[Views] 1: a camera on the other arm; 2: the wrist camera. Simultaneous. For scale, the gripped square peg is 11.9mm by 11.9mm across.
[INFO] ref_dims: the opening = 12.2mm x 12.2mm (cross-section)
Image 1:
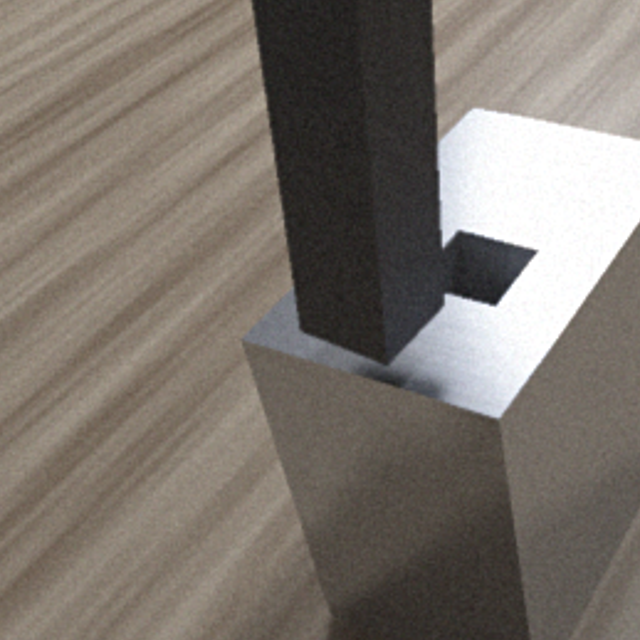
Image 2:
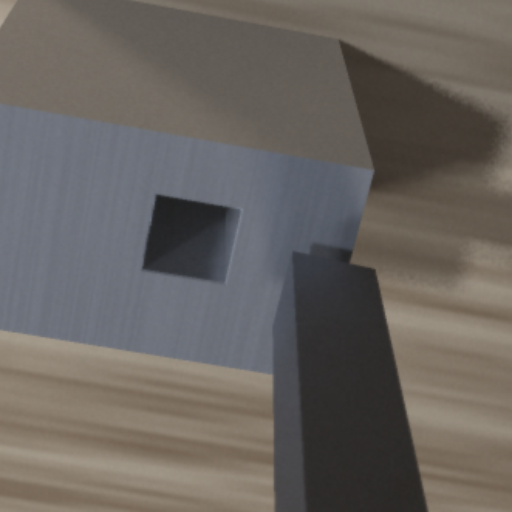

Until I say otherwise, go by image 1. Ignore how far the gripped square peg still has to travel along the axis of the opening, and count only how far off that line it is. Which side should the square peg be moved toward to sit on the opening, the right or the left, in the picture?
right

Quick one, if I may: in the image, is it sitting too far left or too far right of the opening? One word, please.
left

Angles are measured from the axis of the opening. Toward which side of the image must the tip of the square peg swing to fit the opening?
Right

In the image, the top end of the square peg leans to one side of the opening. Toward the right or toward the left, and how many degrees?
Toward the right, 5°

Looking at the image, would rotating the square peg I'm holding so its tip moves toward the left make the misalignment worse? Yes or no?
Yes

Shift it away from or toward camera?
Away
